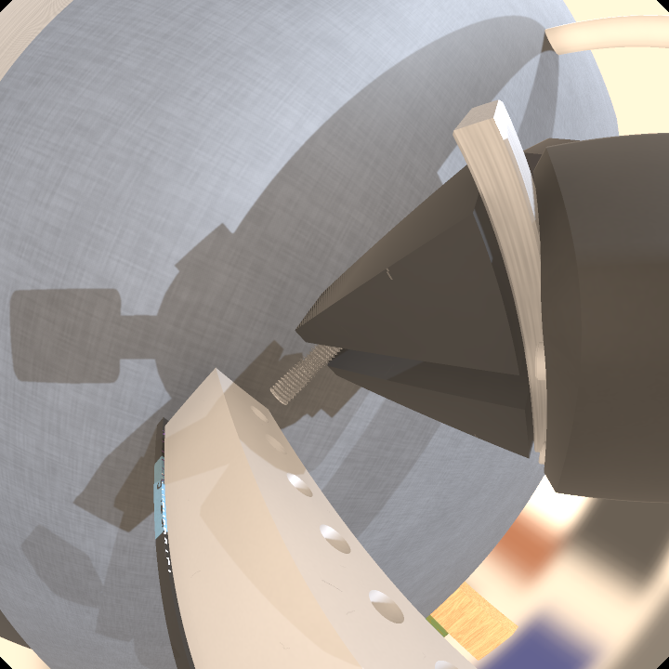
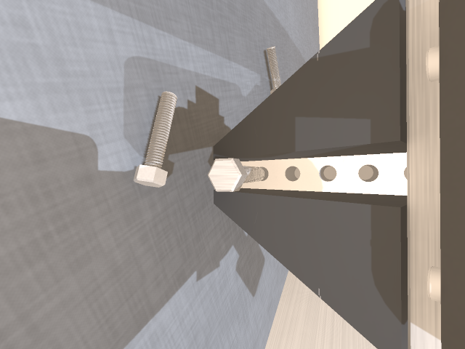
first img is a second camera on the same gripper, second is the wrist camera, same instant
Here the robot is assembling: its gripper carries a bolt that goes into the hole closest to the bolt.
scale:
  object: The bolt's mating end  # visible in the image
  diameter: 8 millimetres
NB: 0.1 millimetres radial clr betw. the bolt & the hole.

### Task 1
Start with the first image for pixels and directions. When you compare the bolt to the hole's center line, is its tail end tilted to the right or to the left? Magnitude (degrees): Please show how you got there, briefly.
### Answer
Tip at [277, 397]
20 mm back along its center line: [320, 354]
If it were straight, that would be at [319, 353]
The difference has a component of 2.1 px to the right
At about 3.03 px/mm, that's 2.1 / 3.03 = 0.7 mm
Its tail end leans asin(0.7 / 20) = 2° that way, so its tip points to the left
Answer: right, 2°
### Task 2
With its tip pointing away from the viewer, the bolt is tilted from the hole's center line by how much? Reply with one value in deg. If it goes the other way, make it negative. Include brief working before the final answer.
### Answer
If it were straight, the bolt would be seen about 83° from end-on
It's seen about 80° from end-on
Its tail end leans 83 - 80 = 3° toward the viewer, so its tip points away from the viewer
Answer: 3
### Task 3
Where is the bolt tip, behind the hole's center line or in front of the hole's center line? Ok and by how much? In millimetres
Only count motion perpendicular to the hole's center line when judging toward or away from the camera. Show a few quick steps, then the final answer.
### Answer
The first image: tip at [277, 397], hole at [259, 414]
The second image: tip at [257, 174], hole at [261, 173]
Let g be the gap along the axis, d the offset away from the first image's camera, and s the offset to the right in the first image
s ≈ 0.5 mm
In the first image it looks 8.3 mm out along the axis: 0.98 g + 0.21 d = 8.3
In the second image it looks 2.0 mm out along the axis: 0.34 g + 0.78 d - 0.52 s = 2.0
Solving: g = 8.7 mm, d = -0.9 mm
Answer: in front, 0.9 mm
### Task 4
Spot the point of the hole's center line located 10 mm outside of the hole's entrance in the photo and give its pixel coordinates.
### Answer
[279, 393]
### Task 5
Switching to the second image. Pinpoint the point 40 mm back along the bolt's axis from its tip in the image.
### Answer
[226, 174]
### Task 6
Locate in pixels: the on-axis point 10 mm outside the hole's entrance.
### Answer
[255, 174]
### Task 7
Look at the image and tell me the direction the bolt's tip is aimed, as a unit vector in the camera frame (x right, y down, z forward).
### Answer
[0.41, -0.01, 0.91]
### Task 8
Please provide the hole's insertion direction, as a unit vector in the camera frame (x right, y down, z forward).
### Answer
[0.46, -0.02, 0.89]
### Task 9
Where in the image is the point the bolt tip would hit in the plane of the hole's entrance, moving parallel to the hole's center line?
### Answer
[263, 173]
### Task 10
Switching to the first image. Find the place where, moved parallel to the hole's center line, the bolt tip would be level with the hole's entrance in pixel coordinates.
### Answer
[260, 415]
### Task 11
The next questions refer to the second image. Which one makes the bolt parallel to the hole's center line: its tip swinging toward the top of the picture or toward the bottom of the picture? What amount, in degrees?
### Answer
0°
